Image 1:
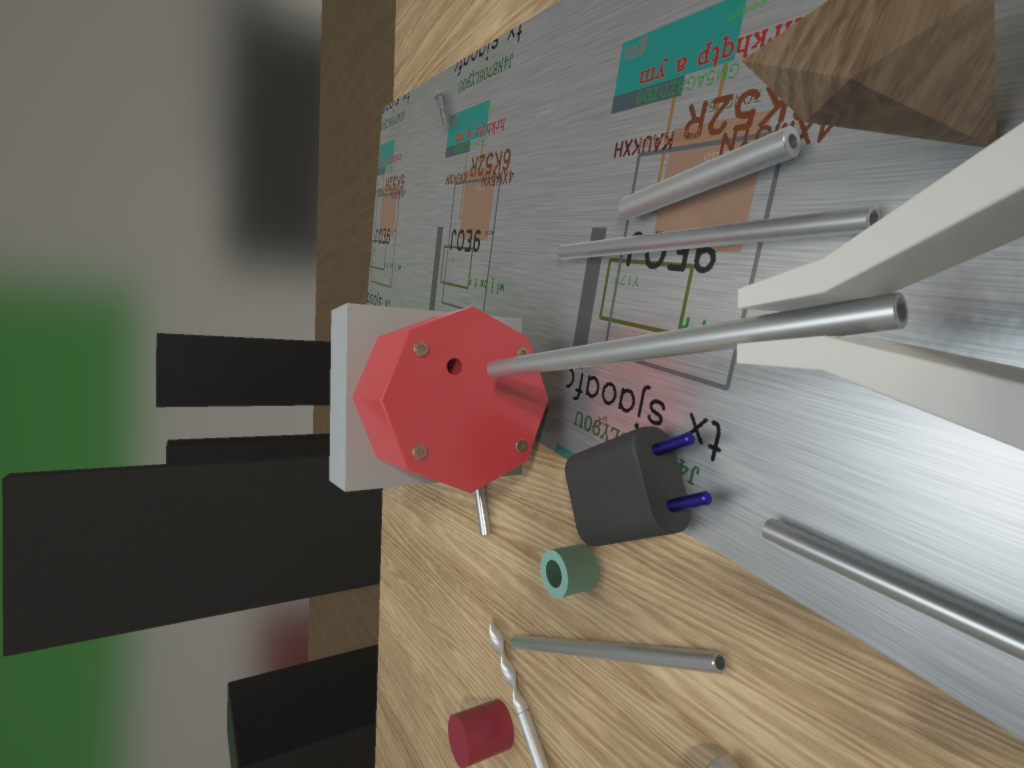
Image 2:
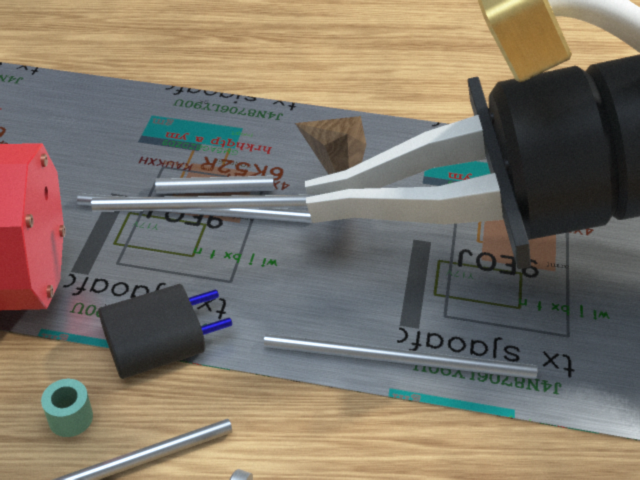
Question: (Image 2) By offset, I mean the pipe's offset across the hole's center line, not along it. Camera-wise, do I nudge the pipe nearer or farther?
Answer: nearer
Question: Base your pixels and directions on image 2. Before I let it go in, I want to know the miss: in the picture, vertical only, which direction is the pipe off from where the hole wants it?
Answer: Down
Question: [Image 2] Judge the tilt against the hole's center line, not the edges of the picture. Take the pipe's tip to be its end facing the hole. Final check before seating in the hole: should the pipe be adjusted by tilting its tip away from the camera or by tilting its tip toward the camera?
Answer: It should be adjusted by tilting its tip 5.4° away from the camera.
